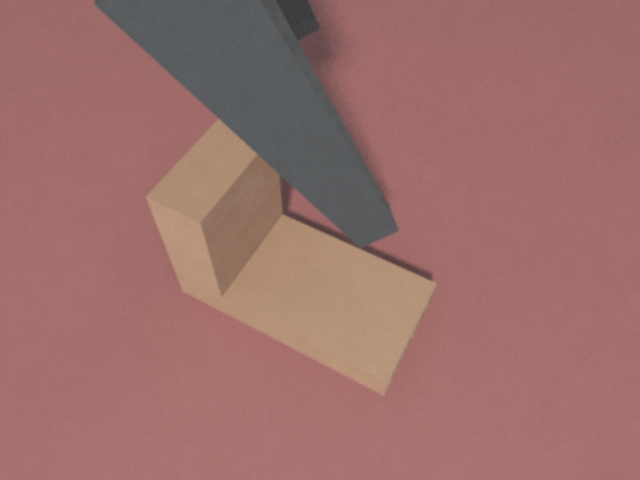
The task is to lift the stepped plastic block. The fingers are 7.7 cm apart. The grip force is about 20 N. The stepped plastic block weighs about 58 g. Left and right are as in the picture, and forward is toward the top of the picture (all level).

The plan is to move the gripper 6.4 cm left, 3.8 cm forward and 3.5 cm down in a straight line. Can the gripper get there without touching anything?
No.
